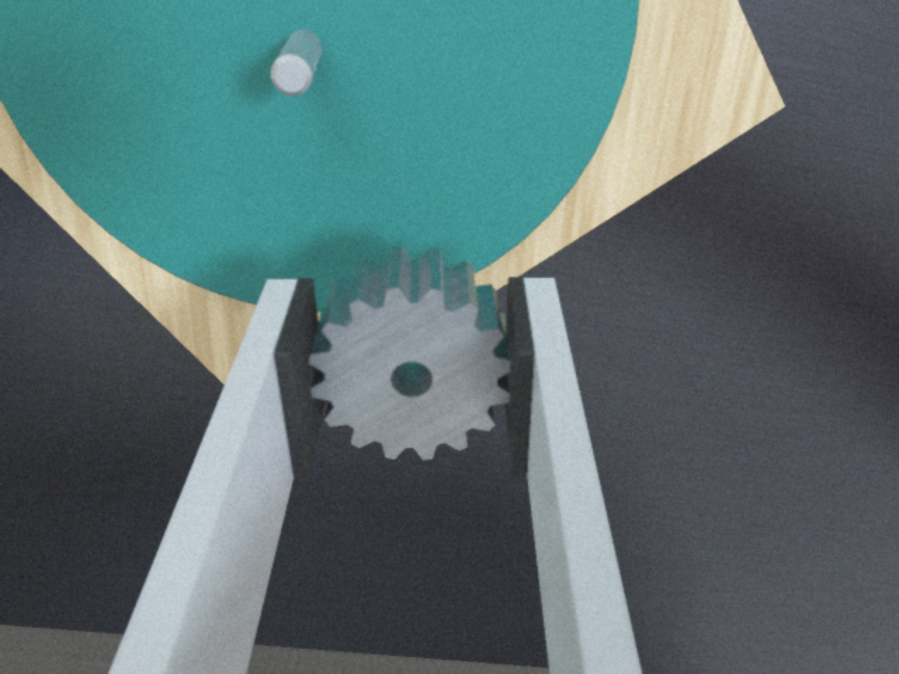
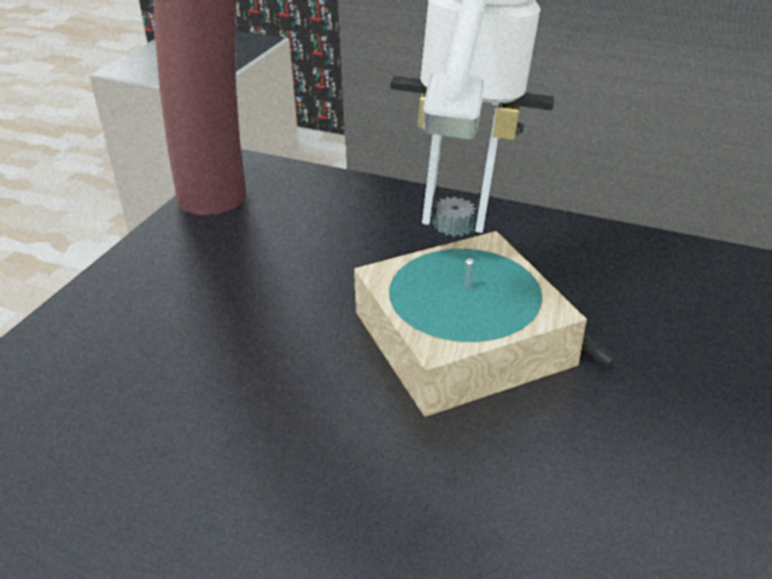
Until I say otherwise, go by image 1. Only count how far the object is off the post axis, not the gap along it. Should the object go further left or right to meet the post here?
left
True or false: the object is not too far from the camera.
False
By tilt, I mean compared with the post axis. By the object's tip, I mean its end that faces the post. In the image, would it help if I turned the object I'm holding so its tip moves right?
No
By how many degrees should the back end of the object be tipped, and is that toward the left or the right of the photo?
3°, toward the right.
